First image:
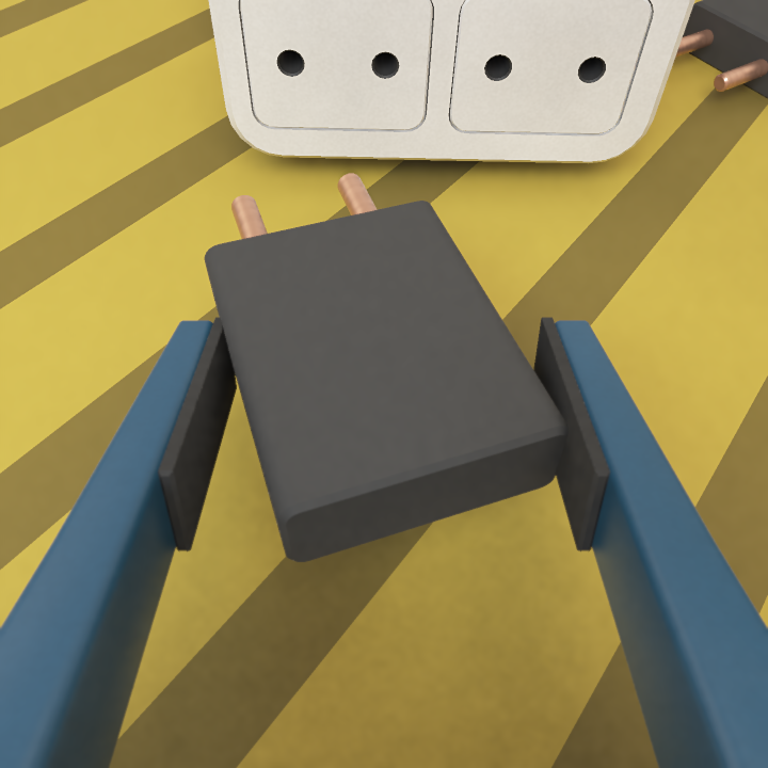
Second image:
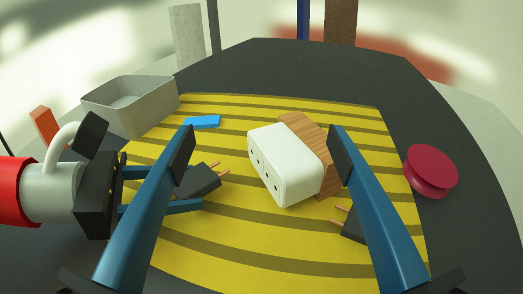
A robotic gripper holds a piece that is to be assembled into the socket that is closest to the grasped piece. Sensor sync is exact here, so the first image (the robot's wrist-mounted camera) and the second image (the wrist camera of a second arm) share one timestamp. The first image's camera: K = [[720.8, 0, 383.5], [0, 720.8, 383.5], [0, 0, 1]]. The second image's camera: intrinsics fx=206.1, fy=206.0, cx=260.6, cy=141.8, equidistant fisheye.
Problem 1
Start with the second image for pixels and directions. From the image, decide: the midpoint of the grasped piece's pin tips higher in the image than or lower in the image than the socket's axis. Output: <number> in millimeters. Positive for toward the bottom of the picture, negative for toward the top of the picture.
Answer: -0.7
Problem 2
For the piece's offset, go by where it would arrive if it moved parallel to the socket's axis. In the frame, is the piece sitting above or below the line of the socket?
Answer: Above
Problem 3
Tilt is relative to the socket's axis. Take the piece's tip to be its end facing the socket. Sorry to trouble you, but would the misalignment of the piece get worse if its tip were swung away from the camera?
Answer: Yes
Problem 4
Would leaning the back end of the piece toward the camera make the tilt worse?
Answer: Yes
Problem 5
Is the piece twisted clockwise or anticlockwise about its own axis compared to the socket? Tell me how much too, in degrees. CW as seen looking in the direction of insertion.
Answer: Anticlockwise, 1 degree
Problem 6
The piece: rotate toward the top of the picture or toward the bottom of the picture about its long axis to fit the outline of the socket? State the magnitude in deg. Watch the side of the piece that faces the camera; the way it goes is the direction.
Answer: Down, 1 degree
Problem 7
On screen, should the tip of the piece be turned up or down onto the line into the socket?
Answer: down
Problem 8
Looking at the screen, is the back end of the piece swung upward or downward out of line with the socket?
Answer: downward
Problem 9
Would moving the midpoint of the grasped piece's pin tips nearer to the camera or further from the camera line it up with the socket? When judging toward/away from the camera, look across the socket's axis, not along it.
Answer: Nearer
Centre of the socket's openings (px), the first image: (338,64)
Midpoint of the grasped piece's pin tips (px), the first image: (296,193)
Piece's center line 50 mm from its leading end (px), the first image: (391,408)
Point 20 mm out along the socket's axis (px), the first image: (333,119)
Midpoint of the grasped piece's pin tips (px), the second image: (224,165)
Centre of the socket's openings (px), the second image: (254,156)
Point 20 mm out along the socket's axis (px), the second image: (238,161)
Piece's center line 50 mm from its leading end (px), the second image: (186,187)
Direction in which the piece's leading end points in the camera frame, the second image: [0.73, -0.43, 0.53]
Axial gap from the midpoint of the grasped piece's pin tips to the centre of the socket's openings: 35.7 mm
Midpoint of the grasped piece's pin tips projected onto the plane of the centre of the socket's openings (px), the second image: (253,156)
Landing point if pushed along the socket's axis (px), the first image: (309,86)
